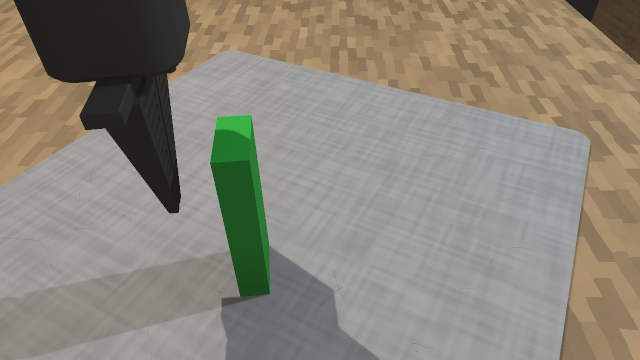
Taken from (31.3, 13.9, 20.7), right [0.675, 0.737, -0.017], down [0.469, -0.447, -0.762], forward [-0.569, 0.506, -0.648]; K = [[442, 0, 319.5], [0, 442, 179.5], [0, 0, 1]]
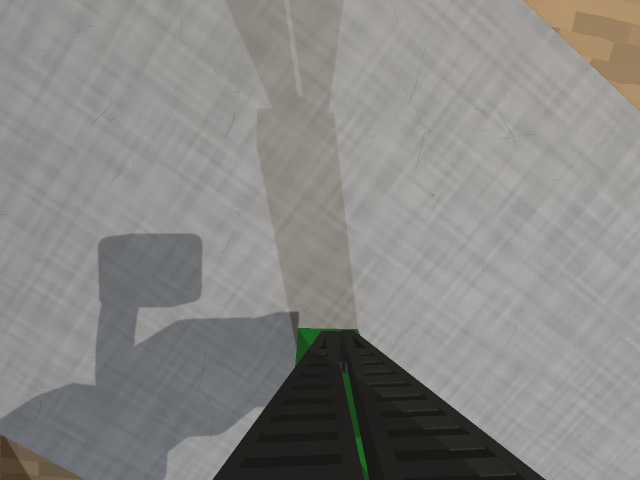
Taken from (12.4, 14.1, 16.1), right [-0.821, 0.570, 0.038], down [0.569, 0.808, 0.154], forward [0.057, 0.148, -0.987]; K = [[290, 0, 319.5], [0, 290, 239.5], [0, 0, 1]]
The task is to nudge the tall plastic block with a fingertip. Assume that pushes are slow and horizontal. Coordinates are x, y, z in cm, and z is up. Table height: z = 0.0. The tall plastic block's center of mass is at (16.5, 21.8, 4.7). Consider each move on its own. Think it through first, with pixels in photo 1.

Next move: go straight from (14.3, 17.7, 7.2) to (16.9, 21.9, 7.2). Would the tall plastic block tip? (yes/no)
Center of mass: (245, 212)
Path: (138, 192) to (244, 178)
The push is 7.2 cm up, and the edge of the base is 0.9 cm past the center of mass.
Tipping takes table friction over about 0.1, and most tables have more.
Answer: yes

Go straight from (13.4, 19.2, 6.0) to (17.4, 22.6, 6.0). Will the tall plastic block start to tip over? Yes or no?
Center of mass: (245, 212)
Path: (163, 188) to (266, 196)
The push is 6.0 cm up, and the edge of the base is 0.9 cm past the center of mass.
Tipping takes table friction over about 0.1, and most tables have more.
Answer: Yes
